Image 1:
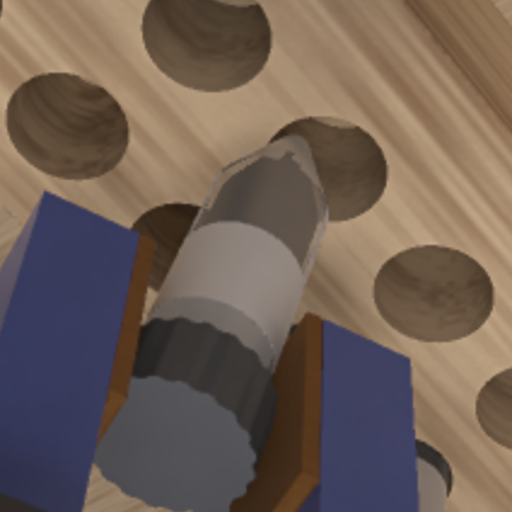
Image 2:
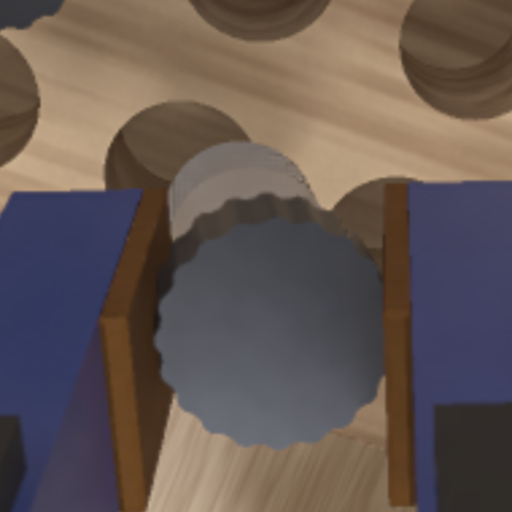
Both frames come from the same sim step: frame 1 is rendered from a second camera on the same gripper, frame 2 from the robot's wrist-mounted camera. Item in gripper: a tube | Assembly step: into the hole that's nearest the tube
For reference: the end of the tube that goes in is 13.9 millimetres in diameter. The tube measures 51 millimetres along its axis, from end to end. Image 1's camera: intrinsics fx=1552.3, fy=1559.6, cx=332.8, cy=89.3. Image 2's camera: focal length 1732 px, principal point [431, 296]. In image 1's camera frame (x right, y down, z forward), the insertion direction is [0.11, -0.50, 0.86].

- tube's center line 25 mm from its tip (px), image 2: [250, 248]
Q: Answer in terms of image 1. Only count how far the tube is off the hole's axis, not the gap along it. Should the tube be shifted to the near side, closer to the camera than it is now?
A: No
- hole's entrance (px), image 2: [182, 176]
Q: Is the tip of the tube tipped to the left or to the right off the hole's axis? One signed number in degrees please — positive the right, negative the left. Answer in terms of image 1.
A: 6.0
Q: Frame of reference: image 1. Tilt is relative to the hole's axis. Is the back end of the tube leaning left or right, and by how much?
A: Left, 6.0°
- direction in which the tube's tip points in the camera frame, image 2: [-0.17, -0.27, 0.95]
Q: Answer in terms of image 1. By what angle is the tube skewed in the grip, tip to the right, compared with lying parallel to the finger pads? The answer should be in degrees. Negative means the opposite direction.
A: 8.9
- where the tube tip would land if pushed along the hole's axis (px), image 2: [231, 185]
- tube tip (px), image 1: [295, 146]
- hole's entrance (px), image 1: [324, 170]
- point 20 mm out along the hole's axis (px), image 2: [173, 241]
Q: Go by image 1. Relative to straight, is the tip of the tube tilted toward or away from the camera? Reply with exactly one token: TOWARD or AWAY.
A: TOWARD
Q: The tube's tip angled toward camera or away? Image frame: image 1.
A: toward
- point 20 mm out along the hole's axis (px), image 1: [304, 270]
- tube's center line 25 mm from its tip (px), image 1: [239, 276]
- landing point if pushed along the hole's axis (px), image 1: [295, 145]
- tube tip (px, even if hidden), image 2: [231, 186]
